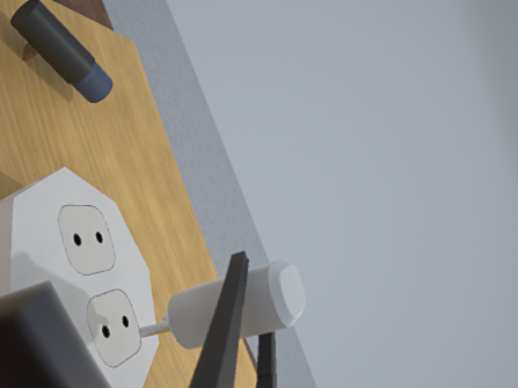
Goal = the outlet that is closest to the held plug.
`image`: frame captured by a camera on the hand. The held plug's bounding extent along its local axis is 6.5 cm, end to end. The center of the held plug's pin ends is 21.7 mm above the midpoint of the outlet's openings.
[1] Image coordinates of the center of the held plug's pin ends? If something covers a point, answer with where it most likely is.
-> (153, 326)
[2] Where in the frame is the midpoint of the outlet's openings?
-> (116, 326)
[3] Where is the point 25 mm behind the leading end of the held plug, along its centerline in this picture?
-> (201, 314)
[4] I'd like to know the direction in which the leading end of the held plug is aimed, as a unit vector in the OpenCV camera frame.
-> [-0.89, 0.30, 0.35]
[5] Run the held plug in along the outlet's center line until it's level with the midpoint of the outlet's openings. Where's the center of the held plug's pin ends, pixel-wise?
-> (112, 336)
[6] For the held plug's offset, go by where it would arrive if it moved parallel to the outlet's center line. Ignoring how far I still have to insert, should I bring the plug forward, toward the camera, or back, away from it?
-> I should bring it back.
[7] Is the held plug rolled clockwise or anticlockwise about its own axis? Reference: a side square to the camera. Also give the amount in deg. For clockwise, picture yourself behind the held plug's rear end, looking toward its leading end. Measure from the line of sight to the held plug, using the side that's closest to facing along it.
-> 8° anticlockwise
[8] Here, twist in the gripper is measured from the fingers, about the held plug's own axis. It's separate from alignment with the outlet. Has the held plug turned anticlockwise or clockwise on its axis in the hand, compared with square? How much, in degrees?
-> 18° clockwise
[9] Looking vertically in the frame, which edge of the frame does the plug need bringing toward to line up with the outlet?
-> The top edge
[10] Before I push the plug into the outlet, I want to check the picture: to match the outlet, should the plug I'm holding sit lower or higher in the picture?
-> higher
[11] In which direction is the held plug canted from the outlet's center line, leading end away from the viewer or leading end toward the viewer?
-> away
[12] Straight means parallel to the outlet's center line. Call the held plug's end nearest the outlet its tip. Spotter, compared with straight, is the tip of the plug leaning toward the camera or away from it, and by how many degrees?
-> Away from the camera, 9°
